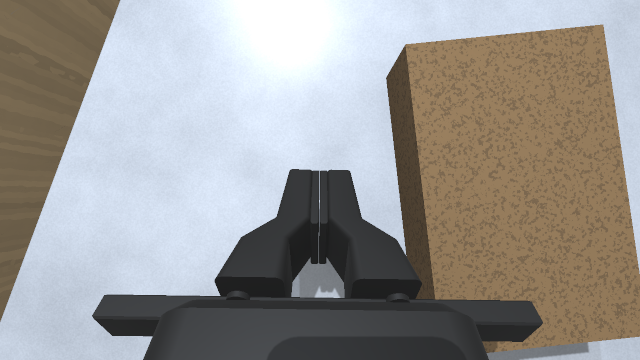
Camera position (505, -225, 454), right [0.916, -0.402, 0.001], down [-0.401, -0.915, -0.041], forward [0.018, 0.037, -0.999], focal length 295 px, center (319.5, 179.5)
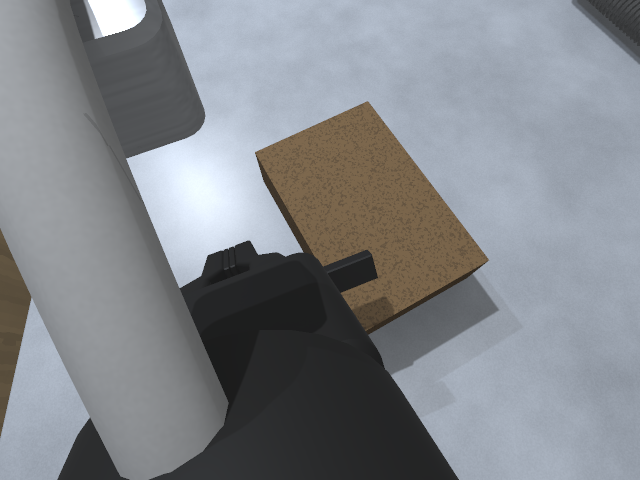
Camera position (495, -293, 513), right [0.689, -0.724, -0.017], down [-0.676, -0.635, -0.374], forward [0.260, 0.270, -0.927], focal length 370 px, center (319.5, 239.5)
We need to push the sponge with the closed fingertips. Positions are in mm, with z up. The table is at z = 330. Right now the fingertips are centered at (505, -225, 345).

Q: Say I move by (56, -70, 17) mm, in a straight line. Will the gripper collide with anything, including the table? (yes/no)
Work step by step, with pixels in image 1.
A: Path of the gripper's tip: (319, 192) to (580, 330)
Height above the table: 15 mm to 32 mm
After 27 mm, a finger hits the sponge at (435, 295).
Answer: yes

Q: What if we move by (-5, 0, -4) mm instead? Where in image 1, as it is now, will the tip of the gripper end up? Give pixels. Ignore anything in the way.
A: (308, 196)

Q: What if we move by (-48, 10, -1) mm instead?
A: (189, 220)
